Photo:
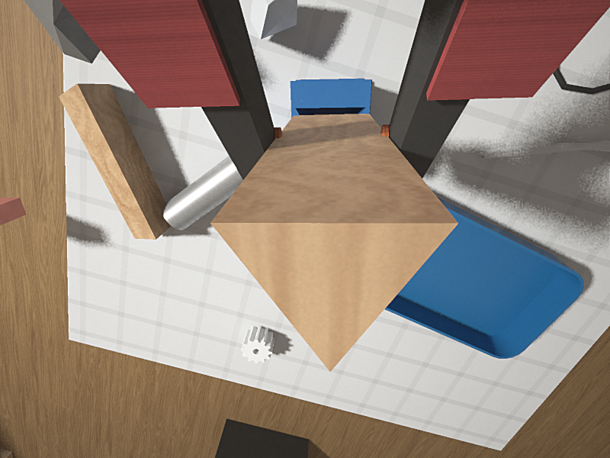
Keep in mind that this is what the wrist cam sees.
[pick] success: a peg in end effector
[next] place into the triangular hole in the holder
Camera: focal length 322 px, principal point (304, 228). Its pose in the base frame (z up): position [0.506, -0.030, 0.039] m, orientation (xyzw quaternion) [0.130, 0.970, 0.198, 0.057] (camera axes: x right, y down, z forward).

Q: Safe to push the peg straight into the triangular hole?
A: No. Swing the peg's tail end 3° toward the top of the picture, pivoting on its leading end. Then guide it straight in.

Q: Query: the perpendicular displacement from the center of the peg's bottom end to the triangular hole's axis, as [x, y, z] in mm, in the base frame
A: [0.0, -0.1, 0.0]

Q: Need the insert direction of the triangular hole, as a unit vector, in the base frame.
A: [0.00, 0.00, -1.00]

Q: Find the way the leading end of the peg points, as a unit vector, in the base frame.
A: [-0.03, -0.05, -1.00]
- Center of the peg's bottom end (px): (330, 136)
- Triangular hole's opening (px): (330, 128)
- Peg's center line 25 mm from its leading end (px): (330, 148)
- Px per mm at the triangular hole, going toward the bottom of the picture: 1.8
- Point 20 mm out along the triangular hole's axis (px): (330, 133)
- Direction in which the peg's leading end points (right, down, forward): [0.07, -0.45, 0.89]

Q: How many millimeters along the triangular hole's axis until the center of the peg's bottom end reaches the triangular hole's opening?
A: Can't tell exactly when looking along the axis: probably 16 to 36 mm. A look from the side would help.
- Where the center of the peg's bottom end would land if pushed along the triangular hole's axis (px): (330, 128)
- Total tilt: 3°
